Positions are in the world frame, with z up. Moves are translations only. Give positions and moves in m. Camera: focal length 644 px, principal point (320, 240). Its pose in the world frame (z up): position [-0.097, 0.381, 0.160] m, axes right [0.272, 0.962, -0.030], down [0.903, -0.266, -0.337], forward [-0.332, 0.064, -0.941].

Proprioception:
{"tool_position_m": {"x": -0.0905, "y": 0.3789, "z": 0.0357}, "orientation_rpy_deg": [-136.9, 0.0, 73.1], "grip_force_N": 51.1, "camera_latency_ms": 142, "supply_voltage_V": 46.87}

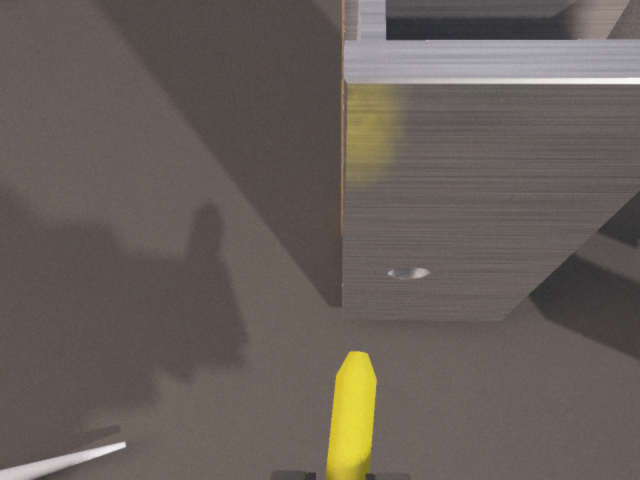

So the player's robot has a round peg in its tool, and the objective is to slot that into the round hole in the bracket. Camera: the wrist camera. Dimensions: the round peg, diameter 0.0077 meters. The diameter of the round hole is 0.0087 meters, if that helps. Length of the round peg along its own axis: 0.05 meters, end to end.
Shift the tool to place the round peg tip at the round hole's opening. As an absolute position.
{"x": -0.1057, "y": 0.3952, "z": 0.0253}
